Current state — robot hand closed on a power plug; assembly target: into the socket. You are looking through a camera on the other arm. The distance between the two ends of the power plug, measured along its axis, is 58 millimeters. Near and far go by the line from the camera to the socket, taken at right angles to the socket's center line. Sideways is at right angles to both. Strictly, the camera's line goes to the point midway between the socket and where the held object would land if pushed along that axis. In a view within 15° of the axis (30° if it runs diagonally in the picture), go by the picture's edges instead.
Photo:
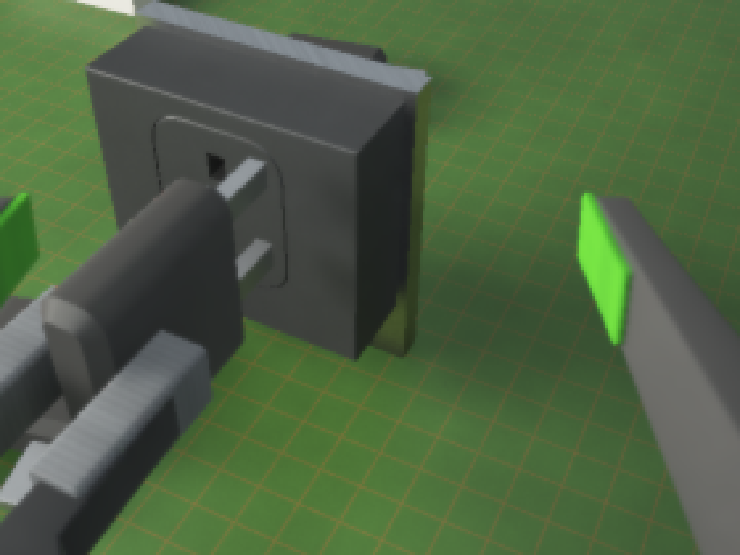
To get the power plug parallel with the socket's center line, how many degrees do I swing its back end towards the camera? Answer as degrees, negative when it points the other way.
1

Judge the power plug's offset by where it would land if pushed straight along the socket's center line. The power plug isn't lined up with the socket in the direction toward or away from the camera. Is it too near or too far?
Too near

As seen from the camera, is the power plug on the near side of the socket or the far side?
near

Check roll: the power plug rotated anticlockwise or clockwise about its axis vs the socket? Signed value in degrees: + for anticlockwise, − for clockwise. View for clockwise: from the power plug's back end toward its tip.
0

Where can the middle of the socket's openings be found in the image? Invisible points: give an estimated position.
x=220, y=206

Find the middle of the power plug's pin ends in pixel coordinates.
x=263, y=212

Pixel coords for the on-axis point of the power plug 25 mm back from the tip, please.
x=193, y=284

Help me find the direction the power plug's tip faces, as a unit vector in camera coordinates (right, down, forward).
[0.45, -0.57, 0.69]

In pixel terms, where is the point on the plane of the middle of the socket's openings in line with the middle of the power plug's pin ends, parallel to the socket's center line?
x=281, y=193
